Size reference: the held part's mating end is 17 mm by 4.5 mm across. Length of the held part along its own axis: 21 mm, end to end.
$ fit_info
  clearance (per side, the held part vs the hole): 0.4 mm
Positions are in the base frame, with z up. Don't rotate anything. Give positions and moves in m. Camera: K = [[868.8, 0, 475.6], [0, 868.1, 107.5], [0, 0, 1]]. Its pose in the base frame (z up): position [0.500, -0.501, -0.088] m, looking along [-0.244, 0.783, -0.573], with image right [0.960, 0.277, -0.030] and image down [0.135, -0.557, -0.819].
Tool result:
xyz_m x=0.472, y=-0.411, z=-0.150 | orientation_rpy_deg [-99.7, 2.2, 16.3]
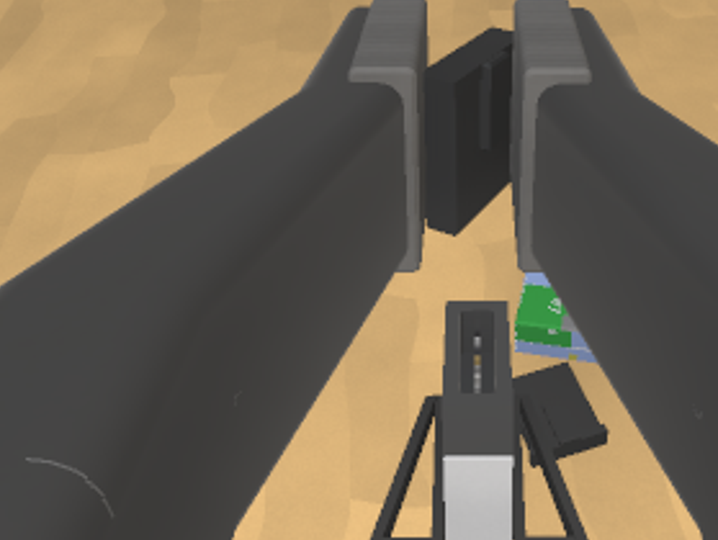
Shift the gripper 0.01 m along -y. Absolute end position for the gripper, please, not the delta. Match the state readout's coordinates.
x=0.472, y=-0.421, z=-0.150

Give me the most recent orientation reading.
[-99.7, 2.2, 16.3]

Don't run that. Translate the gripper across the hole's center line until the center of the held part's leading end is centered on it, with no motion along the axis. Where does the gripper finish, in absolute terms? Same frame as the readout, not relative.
x=0.472, y=-0.409, z=-0.150
